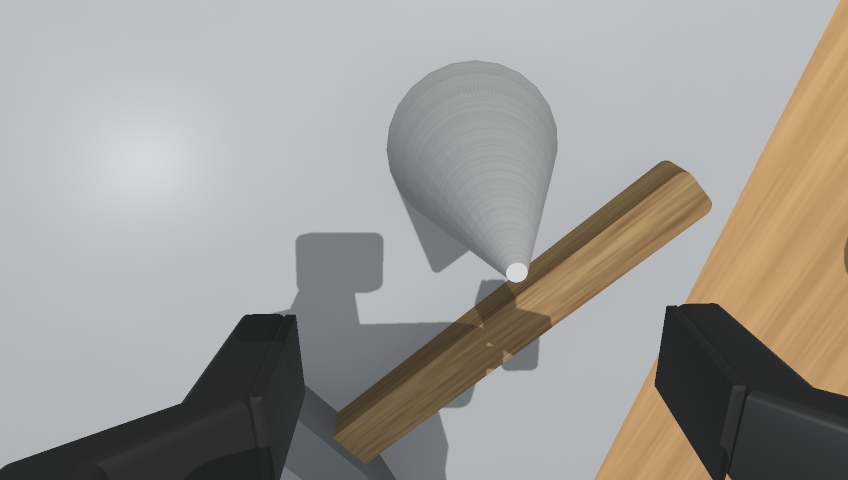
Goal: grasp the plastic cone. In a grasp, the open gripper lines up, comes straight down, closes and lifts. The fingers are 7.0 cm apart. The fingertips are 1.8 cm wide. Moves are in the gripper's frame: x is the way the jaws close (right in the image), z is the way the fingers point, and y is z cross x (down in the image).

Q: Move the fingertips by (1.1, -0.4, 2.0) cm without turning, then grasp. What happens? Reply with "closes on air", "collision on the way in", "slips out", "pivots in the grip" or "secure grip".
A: closes on air

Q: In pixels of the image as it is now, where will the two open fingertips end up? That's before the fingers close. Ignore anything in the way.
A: (367, 290) and (678, 282)

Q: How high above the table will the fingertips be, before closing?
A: 13.8 cm

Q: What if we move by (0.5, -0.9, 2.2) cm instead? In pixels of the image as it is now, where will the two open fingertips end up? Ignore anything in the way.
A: (338, 267) and (649, 259)

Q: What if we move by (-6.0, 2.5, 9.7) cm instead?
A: (196, 267) and (385, 262)

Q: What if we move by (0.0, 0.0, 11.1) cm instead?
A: (358, 188) and (544, 183)

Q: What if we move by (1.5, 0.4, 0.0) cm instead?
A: (378, 371) and (731, 362)
